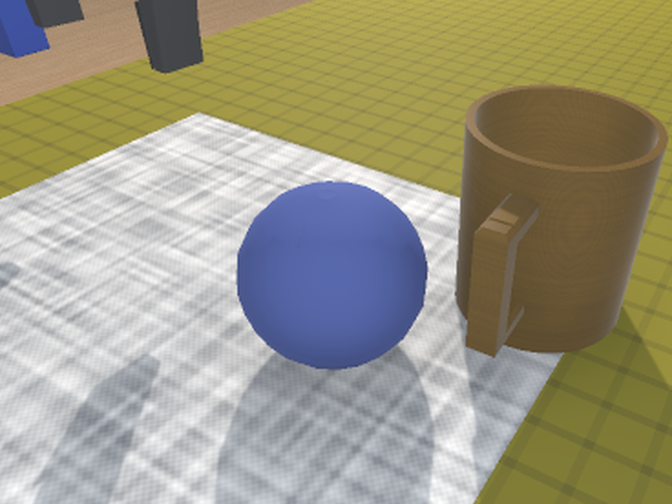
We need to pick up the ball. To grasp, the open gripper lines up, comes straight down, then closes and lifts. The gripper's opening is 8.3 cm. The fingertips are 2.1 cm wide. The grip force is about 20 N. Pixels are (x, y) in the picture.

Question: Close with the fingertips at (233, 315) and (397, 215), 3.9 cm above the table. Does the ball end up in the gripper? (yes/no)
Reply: yes
